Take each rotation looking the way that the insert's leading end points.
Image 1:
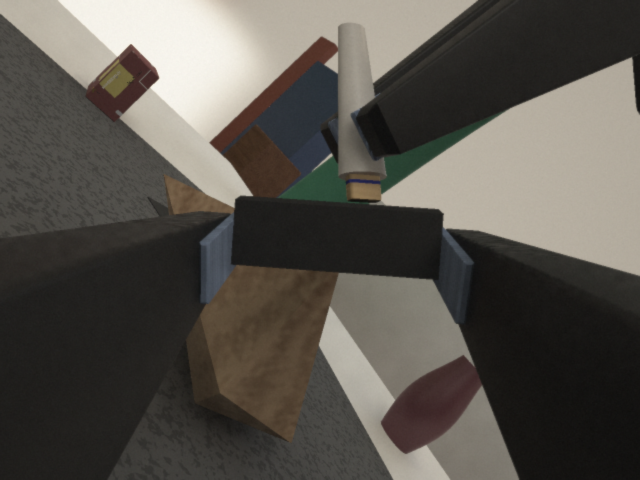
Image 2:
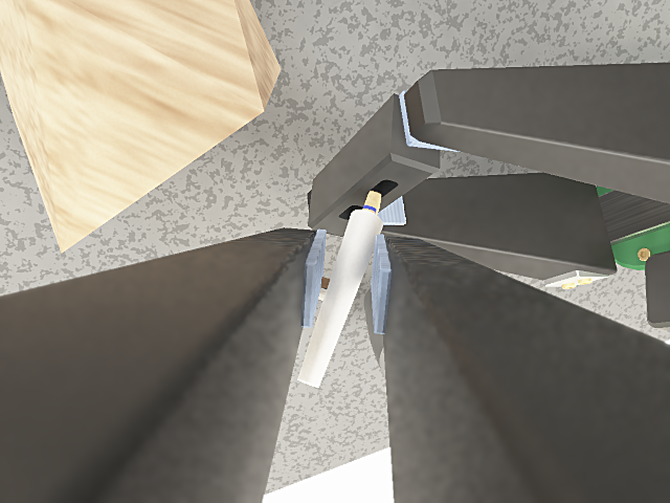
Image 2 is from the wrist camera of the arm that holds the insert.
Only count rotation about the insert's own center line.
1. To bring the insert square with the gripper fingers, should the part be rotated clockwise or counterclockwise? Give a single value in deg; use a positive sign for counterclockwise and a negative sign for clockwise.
-1.0
